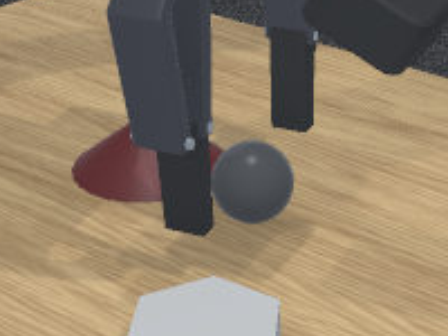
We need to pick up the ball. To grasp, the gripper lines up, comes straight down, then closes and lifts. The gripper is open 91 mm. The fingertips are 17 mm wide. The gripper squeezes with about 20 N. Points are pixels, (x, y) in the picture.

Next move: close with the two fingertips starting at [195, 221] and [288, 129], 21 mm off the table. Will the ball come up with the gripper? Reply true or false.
true
